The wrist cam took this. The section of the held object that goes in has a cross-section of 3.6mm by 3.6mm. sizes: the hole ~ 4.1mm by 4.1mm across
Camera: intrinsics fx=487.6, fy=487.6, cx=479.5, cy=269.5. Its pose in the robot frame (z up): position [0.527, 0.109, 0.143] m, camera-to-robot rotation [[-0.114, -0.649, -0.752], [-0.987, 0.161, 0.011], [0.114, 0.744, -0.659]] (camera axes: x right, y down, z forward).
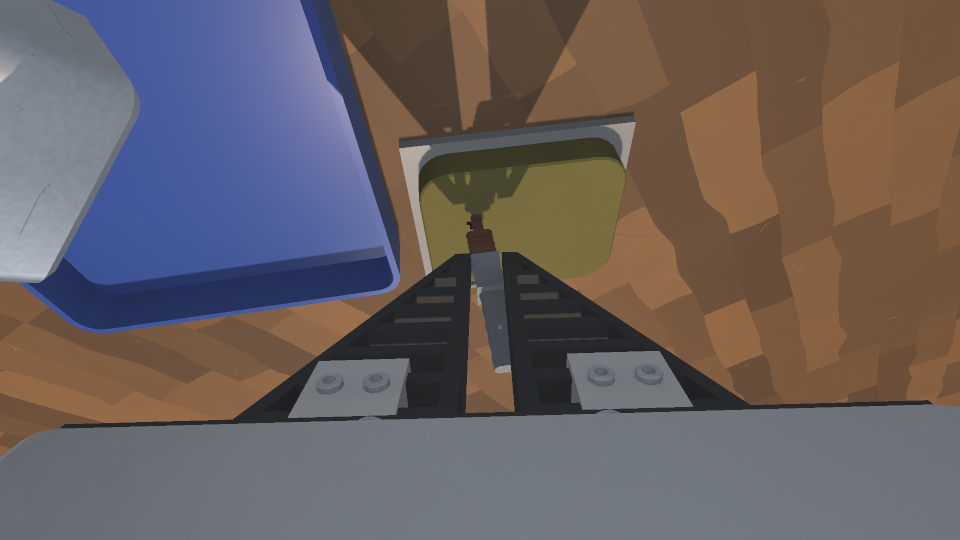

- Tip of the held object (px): [475, 216]
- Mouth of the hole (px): [472, 225]
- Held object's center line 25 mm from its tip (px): [486, 267]
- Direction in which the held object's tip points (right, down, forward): [-0.15, -0.73, 0.67]
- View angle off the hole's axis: 43 deg
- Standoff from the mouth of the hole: 0.2 mm
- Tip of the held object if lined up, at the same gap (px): [472, 225]
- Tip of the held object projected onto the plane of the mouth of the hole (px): [475, 215]
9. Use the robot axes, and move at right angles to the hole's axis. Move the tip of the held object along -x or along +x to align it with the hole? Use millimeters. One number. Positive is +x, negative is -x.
-4.3
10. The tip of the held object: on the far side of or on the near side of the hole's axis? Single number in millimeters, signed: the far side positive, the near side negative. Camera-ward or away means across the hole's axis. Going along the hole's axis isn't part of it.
-4.4
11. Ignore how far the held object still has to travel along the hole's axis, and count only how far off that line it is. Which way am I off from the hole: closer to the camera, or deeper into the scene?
Closer to the camera.
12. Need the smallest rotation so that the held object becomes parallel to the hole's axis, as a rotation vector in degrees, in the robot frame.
[-2, -1, 0]
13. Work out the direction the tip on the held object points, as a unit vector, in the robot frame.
[-0.02, 0.04, -1.00]
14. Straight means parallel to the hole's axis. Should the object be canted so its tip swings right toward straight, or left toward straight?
Right
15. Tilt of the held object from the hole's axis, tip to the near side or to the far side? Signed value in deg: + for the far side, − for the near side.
1
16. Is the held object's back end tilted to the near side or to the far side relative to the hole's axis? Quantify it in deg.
Near side, 1 deg
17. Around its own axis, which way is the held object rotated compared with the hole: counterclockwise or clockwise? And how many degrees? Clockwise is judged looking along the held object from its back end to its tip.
Unclear from this view: probably between 11 deg clockwise and 21 deg counterclockwise. I'd look again from closer, or from another side.
